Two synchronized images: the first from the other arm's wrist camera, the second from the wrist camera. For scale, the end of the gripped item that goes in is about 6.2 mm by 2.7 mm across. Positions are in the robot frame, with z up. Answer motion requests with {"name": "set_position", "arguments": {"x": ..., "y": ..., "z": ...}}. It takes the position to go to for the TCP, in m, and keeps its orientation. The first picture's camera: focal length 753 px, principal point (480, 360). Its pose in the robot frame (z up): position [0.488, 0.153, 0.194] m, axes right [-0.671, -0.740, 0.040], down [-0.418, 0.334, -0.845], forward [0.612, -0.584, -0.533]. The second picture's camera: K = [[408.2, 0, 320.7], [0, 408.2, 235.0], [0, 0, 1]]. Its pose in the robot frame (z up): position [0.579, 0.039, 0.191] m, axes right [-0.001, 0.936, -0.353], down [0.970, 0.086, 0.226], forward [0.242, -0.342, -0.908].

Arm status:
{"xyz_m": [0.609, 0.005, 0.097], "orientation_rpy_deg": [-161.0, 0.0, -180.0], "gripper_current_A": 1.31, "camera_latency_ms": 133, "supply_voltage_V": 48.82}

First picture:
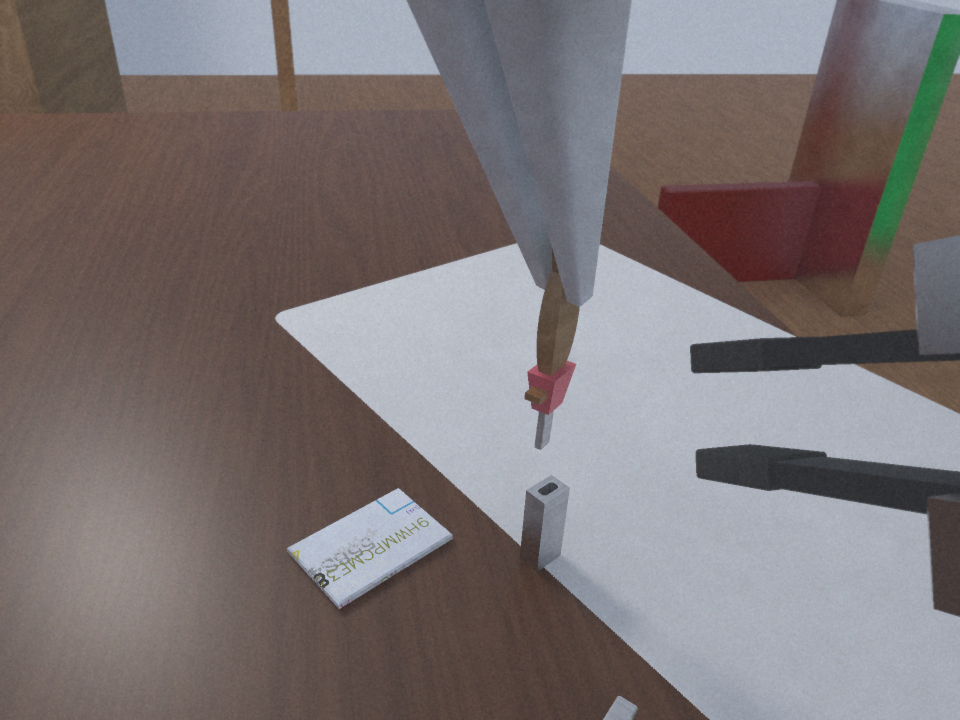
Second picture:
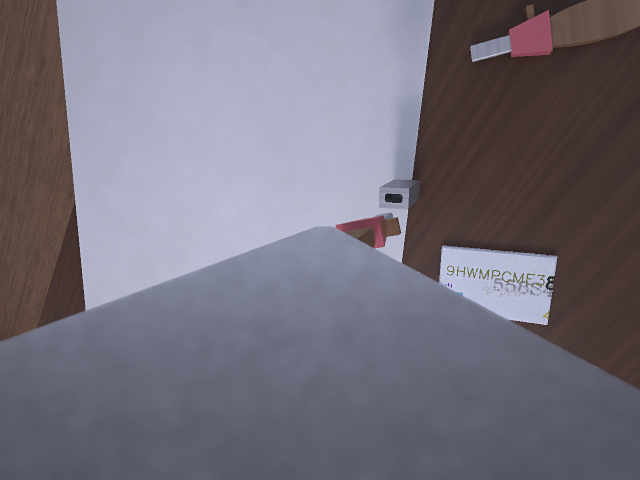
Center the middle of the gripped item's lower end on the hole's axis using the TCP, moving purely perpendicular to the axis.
{"name": "set_position", "arguments": {"x": 0.604, "y": 0.005, "z": 0.097}}
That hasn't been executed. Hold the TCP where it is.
{"name": "set_position", "arguments": {"x": 0.609, "y": 0.005, "z": 0.097}}
